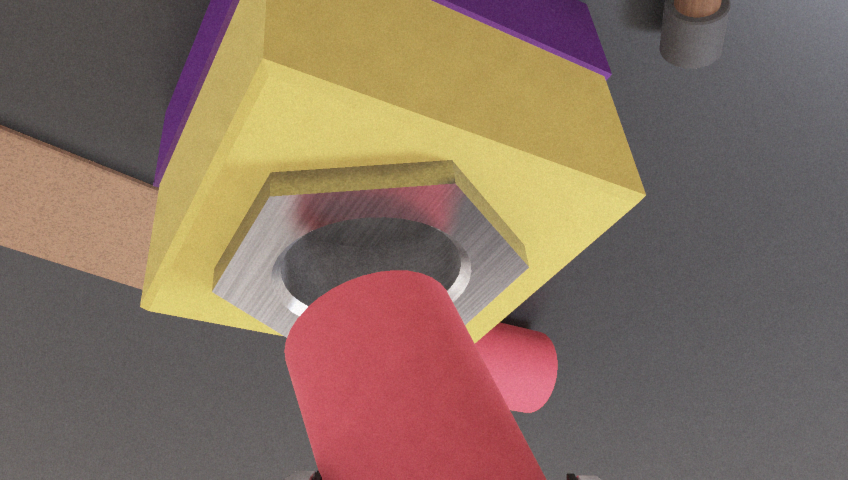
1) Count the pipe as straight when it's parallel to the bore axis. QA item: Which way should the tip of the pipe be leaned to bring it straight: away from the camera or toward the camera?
The tip should be leaned 8.6° toward the camera.

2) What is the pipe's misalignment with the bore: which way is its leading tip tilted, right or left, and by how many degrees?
Left, 15.3 degrees

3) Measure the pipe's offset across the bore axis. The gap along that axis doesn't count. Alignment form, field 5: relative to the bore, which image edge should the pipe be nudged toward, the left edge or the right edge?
Right edge

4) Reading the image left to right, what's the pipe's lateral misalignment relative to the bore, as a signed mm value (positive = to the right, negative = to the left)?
-1.0 mm

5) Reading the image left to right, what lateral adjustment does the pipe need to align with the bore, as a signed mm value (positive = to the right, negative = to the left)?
+1.0 mm
